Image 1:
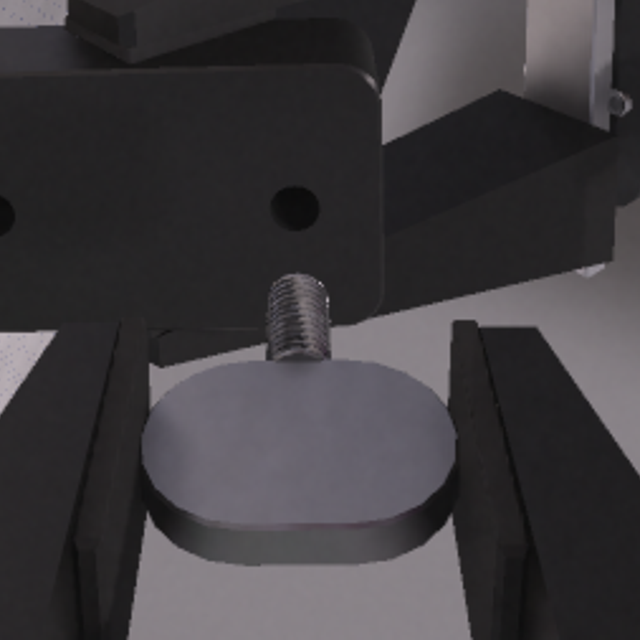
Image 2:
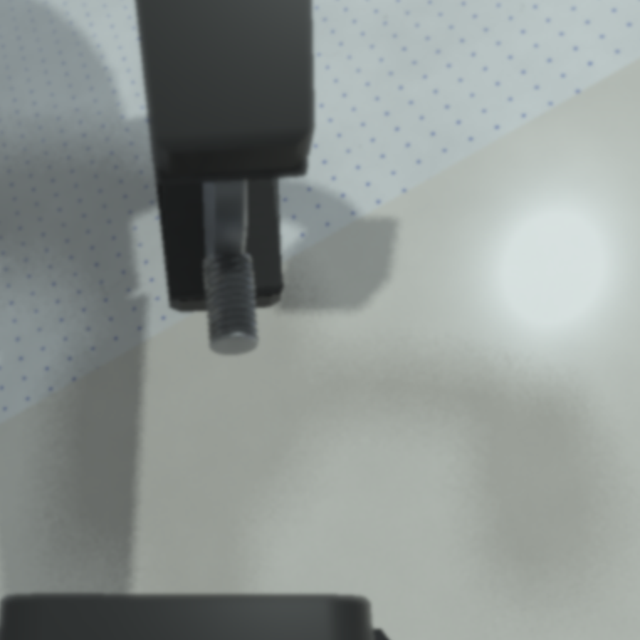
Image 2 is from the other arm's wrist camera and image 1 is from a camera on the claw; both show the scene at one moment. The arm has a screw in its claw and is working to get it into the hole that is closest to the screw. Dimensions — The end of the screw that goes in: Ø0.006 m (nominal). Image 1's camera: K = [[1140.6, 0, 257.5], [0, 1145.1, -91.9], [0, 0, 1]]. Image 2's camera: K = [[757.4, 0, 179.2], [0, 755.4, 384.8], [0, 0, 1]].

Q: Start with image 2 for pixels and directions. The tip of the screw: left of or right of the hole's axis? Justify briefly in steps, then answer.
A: Tip at (234,346), hole at (176,601)
Gap along the axis ≈ 28.7 mm
Pushed straight in, it lands at (239,601)
Its miss has a component of 63.8 px right
Scale that way ≈ 9.59 px/mm
Offset = 63.8 / 9.59 = 6.7 mm
So: right
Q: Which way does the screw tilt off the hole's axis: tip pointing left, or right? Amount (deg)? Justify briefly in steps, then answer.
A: Tip at (234,346)
20 mm back along its center line: (222,200)
If it were straight, that would be at (230,199)
The difference has a component of 8.0 px left
At about 7.98 px/mm, that's 8.0 / 7.98 = 1.0 mm
Its tail end leans asin(1.0 / 20) = 3° that way, so its tip points right
So: 3° right
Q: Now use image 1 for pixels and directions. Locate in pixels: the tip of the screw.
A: (298,297)
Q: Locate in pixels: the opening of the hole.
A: (294,208)
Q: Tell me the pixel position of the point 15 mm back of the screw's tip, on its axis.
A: (298,408)
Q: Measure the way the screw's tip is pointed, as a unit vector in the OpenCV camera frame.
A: [0.03, -0.31, 0.95]
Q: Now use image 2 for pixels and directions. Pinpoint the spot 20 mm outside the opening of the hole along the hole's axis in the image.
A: (177,419)
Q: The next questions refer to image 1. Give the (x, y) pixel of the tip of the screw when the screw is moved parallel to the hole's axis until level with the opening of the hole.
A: (297,159)
